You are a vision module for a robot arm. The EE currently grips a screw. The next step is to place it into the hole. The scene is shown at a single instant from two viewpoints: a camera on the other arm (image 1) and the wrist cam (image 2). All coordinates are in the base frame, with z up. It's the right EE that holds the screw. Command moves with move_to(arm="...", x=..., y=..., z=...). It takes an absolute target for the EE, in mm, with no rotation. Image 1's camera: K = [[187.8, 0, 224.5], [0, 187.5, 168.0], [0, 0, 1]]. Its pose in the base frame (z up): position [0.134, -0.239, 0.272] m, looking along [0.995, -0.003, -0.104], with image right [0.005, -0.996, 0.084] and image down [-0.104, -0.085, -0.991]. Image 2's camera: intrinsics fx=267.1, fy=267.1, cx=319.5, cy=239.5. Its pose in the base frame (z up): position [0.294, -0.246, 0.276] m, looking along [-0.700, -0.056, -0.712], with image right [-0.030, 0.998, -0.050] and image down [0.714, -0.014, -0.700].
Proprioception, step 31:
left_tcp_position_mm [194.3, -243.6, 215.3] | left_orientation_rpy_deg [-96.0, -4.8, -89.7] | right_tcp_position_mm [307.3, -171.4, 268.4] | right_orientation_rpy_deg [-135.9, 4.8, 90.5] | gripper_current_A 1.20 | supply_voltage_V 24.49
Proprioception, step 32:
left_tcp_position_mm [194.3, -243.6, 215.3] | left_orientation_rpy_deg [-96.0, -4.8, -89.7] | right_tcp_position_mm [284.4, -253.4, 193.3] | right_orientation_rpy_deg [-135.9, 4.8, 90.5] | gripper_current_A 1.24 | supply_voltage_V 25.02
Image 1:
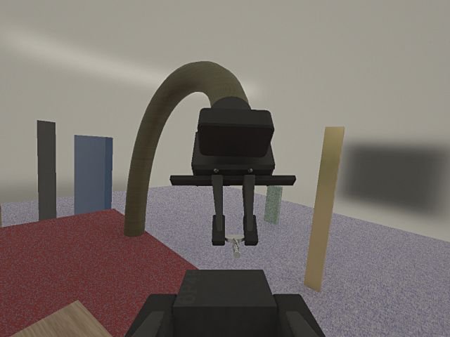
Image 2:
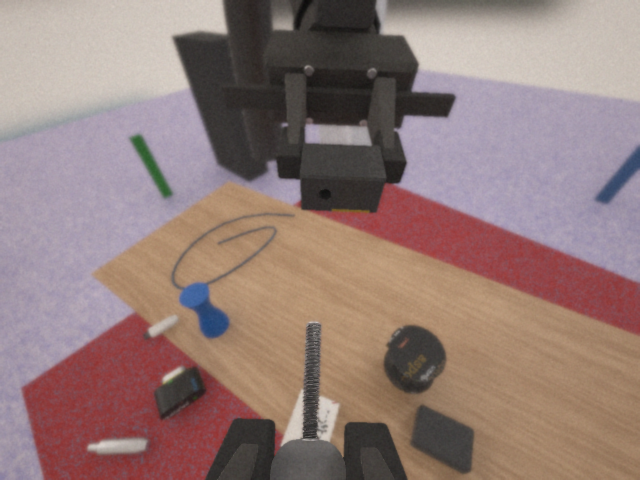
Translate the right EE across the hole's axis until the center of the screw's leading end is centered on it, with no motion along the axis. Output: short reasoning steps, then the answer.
Now at [284.4, -253.4, 193.3]
Move by [0.8, 3.0, 7.7]
x: 284.4 + 0.8 = 285.2
y: -253.4 + 3.0 = -250.4
z: 193.3 + 7.7 = 201.0
So: move_to(arm="right", x=285.2, y=-250.4, z=201.0)
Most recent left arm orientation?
[-96.0, -4.8, -89.7]
